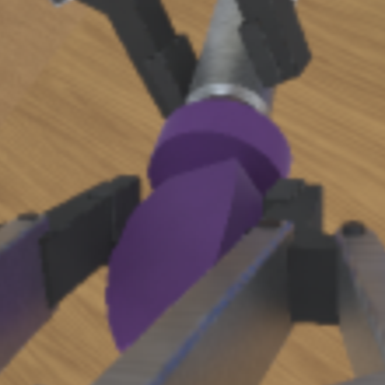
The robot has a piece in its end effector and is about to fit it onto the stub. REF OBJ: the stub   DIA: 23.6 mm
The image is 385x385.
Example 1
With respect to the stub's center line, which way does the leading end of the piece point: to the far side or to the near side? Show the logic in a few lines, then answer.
If it were straight, the piece would be seen about 51° from end-on
It's seen about 44° from end-on
Its rear end leans 51 - 44 = 7° to the near side, so its leading end points to the far side
=> Far side

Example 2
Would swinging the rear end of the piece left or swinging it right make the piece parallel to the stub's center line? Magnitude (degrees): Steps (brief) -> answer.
Leading end at (225, 152)
30 mm back along its center line: (199, 239)
If it were straight, that would be at (205, 249)
The difference has a component of 7.0 px left
At about 4.28 px/mm, that's 7.0 / 4.28 = 1.6 mm
Its rear end leans asin(1.6 / 30) = 3° that way, so its leading end points right
=> Right, 3°

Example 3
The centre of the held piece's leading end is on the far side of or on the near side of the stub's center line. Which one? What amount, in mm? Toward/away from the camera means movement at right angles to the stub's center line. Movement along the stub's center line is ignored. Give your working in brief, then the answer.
Leading end at (225, 152), stub at (226, 119)
Gap along the axis ≈ 12.9 mm
Pushed straight on, it lands at (233, 115)
Its miss has a component of 5.7 px to the near side
Scale that way ≈ 2.5 px/mm
Offset = 5.7 / 2.5 = 2.3 mm
=> Near side, 2.3 mm

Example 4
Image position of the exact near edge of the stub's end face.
(232, 95)

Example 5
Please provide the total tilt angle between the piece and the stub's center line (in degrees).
7°

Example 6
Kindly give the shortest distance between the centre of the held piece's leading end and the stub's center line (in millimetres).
2.7 mm
